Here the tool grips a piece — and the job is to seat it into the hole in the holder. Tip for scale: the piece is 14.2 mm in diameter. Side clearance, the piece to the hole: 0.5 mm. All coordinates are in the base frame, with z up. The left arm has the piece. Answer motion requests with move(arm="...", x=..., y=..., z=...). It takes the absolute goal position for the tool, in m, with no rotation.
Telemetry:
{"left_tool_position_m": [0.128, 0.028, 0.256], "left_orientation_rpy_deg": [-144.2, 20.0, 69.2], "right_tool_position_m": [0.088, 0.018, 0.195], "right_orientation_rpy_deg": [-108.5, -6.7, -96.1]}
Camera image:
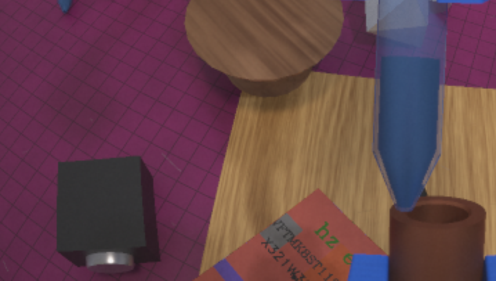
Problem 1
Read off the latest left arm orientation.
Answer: [-144.2, 20.0, 69.2]
